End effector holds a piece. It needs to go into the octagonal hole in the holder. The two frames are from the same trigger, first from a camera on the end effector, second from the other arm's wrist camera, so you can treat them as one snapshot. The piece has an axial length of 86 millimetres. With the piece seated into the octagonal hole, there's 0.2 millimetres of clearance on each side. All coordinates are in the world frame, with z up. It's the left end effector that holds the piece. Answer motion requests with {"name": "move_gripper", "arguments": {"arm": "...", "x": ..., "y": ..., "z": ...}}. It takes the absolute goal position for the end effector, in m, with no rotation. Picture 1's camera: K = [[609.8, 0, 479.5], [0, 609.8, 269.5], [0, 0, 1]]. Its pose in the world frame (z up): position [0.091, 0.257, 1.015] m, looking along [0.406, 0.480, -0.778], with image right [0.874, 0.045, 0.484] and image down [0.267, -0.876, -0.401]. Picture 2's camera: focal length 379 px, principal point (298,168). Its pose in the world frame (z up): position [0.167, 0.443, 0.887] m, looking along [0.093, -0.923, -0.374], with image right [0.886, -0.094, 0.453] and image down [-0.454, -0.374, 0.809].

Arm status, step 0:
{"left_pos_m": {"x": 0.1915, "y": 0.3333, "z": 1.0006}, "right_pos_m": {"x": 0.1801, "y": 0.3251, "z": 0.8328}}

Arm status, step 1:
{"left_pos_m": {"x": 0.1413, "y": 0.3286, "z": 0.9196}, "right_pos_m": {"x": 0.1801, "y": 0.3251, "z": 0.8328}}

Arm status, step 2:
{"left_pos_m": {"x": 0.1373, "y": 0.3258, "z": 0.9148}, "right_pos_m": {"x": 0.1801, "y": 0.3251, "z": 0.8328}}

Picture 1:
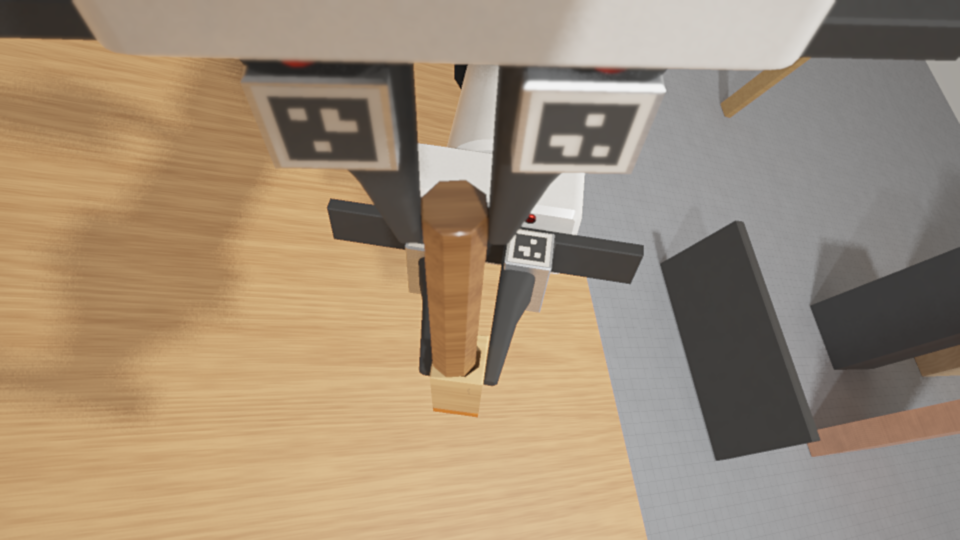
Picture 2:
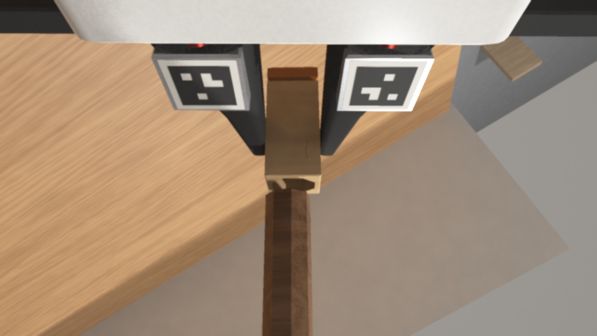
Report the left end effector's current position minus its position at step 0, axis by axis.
{"x": -0.0542, "y": -0.0075, "z": -0.0858}
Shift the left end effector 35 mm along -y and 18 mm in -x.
{"name": "move_gripper", "arguments": {"arm": "left", "x": 0.1193, "y": 0.2908, "z": 0.9148}}
